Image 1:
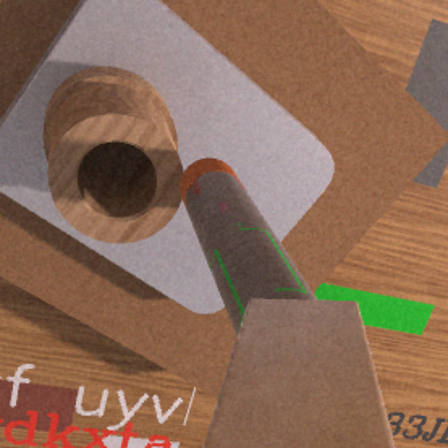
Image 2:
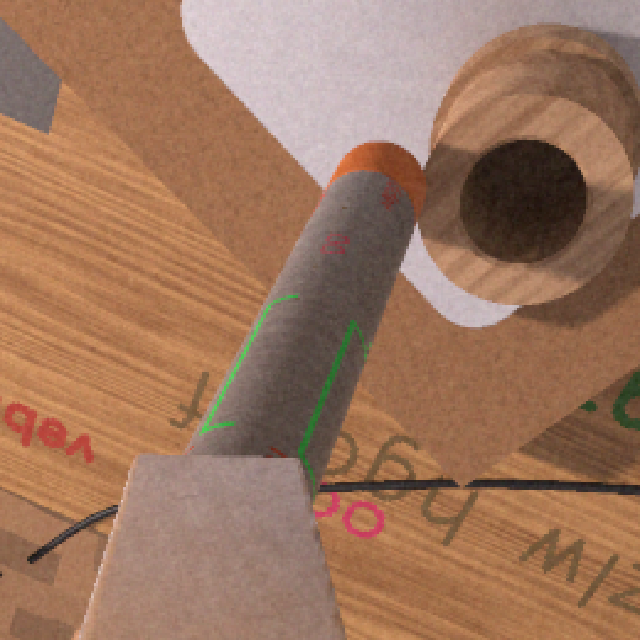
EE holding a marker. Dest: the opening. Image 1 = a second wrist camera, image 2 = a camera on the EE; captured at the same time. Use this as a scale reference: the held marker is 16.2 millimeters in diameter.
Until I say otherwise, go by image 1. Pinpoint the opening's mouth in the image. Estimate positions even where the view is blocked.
(117,181)

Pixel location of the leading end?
(208,186)

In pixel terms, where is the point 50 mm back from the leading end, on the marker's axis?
(241,250)

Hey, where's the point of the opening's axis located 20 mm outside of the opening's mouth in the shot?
(122,209)

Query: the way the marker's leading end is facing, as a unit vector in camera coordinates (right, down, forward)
[-0.25, -0.50, 0.83]

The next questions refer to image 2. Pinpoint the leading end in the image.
(380,186)

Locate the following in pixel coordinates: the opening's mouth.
(522,205)

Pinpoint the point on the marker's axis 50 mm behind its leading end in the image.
(320,320)

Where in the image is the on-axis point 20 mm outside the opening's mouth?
(514,246)

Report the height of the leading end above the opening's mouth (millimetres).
3.5 mm

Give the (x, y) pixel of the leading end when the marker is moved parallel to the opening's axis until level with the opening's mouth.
(383,180)

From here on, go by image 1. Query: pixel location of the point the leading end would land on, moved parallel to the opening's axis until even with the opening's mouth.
(206,182)

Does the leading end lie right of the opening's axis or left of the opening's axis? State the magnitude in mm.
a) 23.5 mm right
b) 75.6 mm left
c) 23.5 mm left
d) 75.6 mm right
a

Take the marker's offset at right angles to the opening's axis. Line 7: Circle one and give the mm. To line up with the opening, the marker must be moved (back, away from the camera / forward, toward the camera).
Forward, toward the camera, 6.3 mm

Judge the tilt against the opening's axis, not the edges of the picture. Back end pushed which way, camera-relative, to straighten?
Away from the camera.

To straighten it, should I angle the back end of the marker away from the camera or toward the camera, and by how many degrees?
Away from the camera, 3.8 degrees

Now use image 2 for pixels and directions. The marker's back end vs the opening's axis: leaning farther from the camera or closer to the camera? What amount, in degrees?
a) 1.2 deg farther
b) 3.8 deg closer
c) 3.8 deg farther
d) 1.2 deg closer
c

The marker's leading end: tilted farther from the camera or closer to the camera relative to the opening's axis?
Closer

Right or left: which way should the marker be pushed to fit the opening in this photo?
It should be pushed to the right.

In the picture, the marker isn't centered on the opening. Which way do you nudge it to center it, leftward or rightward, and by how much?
Rightward, 24.1 mm
